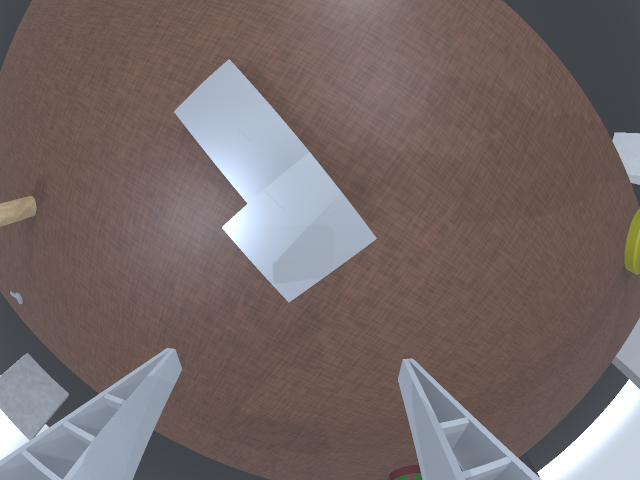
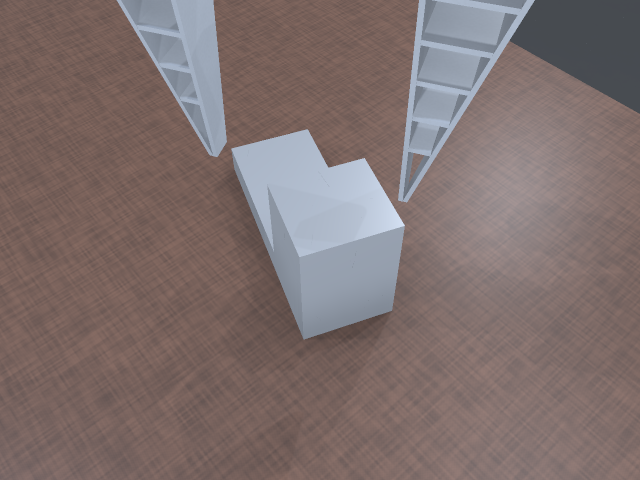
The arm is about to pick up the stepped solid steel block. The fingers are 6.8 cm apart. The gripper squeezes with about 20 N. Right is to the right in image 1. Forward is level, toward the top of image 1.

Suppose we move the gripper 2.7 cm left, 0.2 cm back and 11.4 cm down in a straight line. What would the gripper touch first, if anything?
The stepped solid steel block
